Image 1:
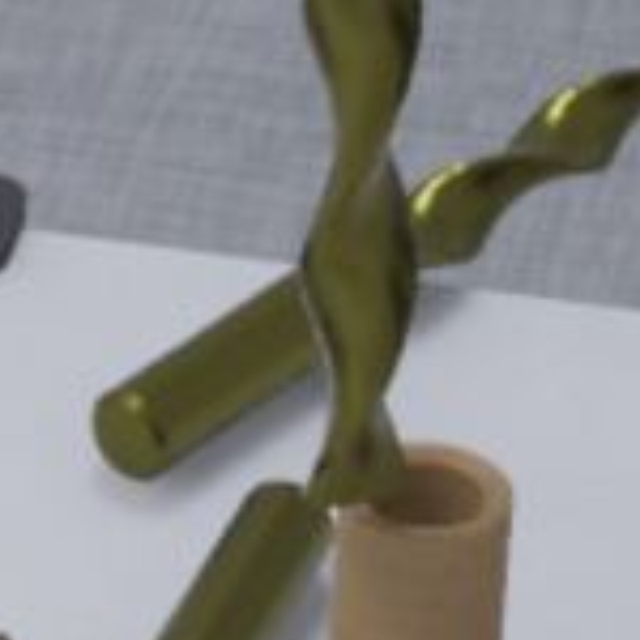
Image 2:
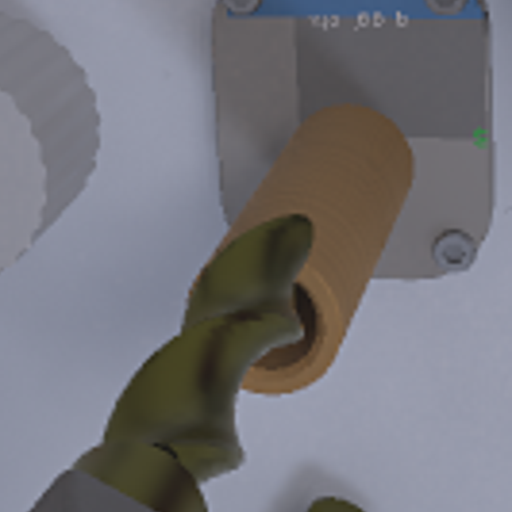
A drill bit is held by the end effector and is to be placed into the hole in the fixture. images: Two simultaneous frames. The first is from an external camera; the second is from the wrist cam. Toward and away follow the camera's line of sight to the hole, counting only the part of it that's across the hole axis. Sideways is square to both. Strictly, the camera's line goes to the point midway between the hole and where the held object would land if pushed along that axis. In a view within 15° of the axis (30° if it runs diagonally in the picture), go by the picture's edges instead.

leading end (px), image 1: (354, 488)
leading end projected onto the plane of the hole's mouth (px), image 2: (285, 247)
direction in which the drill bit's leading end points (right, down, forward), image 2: [0.28, -0.18, 0.94]
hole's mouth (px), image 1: (426, 488)
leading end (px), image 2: (279, 258)
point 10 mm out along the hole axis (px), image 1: (432, 410)

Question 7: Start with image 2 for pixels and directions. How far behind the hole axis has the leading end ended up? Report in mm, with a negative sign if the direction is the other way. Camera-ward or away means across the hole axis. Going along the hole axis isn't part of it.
-10

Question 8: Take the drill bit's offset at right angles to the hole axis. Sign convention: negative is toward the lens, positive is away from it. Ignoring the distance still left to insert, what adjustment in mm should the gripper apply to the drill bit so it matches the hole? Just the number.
10
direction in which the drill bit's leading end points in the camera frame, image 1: [-0.02, 0.90, 0.44]
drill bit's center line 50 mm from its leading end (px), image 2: (179, 432)
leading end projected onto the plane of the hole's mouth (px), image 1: (352, 518)
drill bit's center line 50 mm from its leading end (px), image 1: (360, 90)
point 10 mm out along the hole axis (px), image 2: (243, 356)

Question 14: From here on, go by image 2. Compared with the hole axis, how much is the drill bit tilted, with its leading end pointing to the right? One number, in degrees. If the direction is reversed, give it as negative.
0
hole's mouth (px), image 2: (262, 322)

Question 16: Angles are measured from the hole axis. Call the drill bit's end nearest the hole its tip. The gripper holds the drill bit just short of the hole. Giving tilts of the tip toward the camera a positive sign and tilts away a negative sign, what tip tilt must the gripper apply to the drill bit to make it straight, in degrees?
+3°

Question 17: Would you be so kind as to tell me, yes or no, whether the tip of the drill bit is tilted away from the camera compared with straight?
Yes

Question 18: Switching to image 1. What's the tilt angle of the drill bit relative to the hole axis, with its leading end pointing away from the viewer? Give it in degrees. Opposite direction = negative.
1

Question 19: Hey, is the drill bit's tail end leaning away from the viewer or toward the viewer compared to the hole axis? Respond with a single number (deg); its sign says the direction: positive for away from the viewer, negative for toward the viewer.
-1
